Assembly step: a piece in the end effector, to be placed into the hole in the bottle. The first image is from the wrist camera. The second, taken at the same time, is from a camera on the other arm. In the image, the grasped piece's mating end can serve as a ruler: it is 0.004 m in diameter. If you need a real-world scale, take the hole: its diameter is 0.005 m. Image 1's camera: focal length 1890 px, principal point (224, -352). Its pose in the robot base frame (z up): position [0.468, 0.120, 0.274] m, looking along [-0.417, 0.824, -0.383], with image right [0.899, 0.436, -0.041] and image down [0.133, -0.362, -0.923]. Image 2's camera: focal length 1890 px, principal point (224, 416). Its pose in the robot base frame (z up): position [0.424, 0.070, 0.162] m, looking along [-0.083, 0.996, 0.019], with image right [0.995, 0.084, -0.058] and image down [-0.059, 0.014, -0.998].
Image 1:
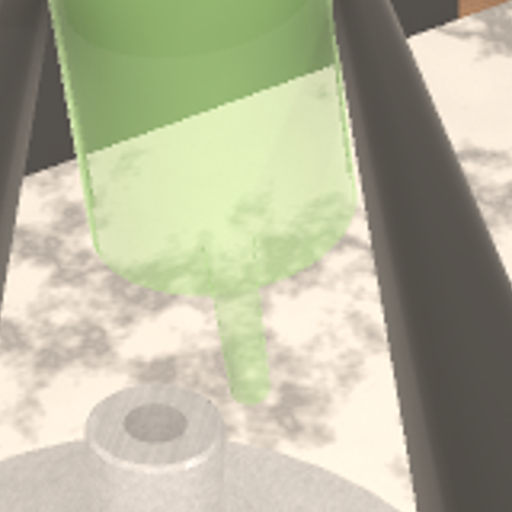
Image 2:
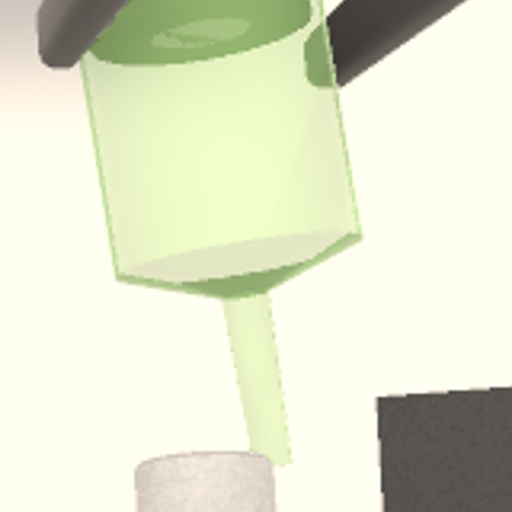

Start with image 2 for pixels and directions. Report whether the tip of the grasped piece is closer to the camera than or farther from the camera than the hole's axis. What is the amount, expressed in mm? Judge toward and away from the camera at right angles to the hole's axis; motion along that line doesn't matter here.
6.3 mm farther
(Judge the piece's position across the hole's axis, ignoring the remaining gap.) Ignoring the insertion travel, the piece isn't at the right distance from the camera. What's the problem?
It's too far from the camera.
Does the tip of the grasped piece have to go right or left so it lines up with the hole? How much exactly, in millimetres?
5.6 mm left
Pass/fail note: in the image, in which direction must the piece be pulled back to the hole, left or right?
Left
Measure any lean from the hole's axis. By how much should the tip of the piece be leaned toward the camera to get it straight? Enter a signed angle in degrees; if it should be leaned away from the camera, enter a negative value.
8°
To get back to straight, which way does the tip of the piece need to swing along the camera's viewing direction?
Toward the camera
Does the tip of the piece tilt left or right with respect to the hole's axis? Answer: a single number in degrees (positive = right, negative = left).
6
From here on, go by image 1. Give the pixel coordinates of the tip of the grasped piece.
(250, 390)
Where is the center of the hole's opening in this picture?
(155, 423)
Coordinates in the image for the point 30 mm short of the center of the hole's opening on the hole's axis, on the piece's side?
(162, 70)
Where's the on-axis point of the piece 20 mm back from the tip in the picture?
(218, 178)
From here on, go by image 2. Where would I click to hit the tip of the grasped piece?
(273, 466)
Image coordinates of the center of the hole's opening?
(203, 462)
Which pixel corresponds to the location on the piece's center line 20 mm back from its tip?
(233, 227)
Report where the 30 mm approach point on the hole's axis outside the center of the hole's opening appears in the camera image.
(184, 101)
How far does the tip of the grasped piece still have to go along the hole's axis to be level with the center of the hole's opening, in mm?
0.4 mm
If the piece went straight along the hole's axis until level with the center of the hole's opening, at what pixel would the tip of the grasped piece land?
(273, 471)
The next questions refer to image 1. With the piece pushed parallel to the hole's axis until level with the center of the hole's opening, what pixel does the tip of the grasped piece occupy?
(250, 395)
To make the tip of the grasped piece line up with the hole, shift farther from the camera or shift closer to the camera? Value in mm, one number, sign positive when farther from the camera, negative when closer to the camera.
-3.8
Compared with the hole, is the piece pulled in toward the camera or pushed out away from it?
Pushed out
